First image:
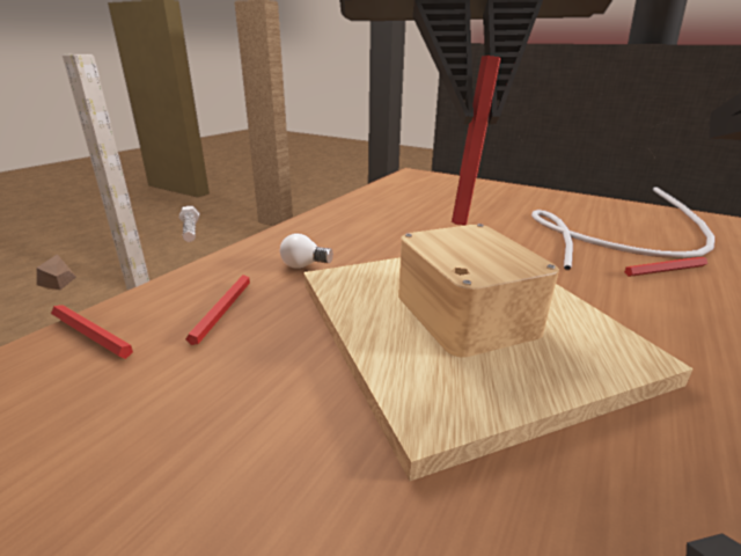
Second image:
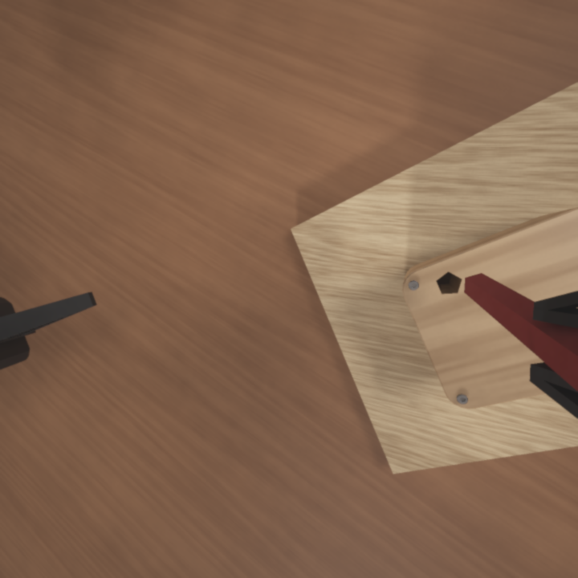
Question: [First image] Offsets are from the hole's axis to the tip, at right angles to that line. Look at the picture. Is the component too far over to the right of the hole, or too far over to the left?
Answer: left

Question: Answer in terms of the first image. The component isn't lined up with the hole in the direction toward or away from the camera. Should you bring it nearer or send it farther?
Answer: Nearer

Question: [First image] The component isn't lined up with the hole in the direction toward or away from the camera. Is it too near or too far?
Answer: Too far

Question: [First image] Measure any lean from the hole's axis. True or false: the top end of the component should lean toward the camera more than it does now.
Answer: True

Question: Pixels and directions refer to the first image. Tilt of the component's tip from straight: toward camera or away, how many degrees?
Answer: Toward, 7°

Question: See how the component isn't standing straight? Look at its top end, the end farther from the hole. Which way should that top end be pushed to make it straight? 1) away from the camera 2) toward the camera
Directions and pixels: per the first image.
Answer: 2

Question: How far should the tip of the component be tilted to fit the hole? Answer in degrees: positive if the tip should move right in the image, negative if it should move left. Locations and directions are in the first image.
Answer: +4°

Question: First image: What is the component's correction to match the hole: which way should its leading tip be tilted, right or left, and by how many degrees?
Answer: Right, 4 degrees
